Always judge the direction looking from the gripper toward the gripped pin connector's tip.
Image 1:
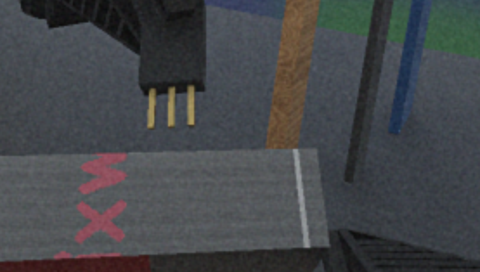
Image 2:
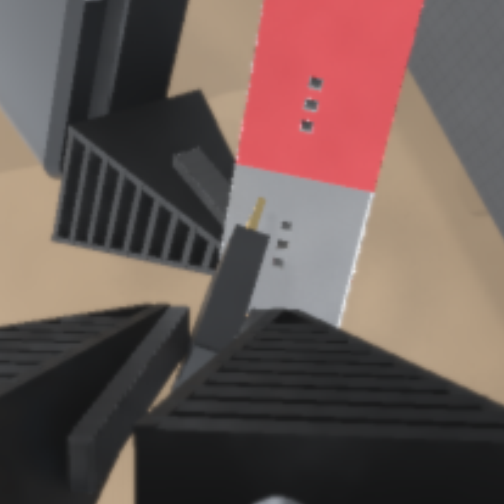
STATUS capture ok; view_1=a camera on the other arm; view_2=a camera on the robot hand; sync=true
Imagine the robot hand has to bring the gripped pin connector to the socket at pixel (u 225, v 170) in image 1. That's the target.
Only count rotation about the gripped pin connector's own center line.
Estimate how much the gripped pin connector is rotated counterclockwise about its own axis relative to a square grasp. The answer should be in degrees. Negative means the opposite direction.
-23
